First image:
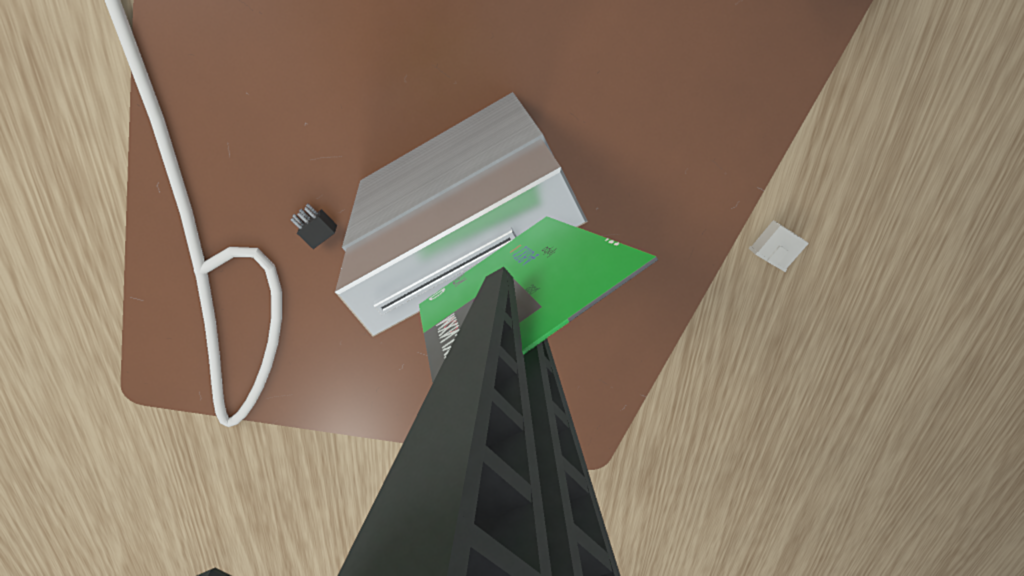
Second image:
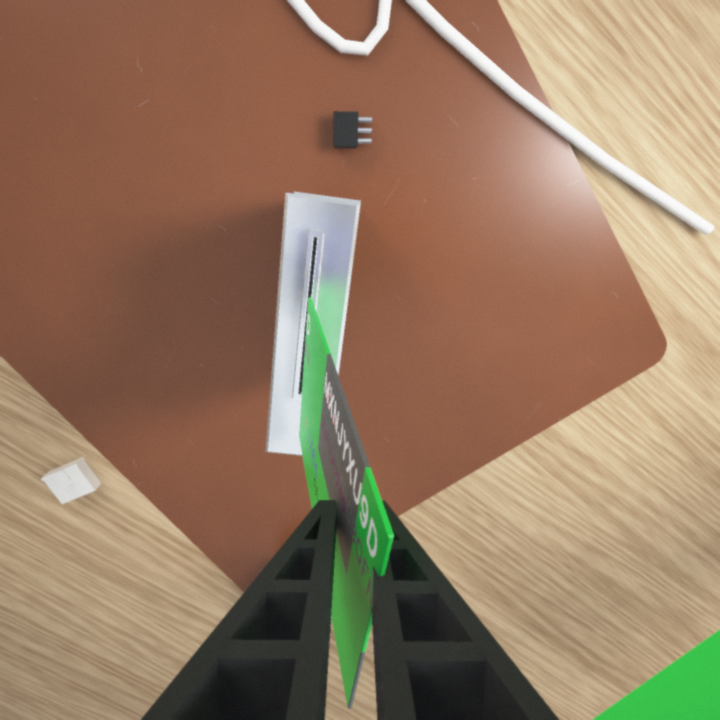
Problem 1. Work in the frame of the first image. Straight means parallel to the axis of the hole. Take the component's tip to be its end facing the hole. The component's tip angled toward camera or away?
away

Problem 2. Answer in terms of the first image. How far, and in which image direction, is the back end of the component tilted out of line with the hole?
5.3° to the right

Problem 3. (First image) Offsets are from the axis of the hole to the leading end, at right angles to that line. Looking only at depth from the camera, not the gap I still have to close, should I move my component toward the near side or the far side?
Toward the far side.

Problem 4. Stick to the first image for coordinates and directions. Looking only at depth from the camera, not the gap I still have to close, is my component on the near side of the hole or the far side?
It's on the near side.

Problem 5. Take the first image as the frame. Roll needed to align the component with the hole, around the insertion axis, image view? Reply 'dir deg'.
cw 2.4

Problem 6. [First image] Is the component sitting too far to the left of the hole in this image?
No

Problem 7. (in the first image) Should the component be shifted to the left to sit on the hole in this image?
Yes

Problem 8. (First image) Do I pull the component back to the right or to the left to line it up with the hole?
left

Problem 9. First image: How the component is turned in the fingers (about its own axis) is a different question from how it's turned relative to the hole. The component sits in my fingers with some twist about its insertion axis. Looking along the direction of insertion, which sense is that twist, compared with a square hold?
Clockwise

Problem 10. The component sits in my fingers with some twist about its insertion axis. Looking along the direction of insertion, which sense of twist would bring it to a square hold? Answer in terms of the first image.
Counterclockwise

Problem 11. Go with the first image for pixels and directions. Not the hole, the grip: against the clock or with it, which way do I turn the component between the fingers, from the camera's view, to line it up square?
against
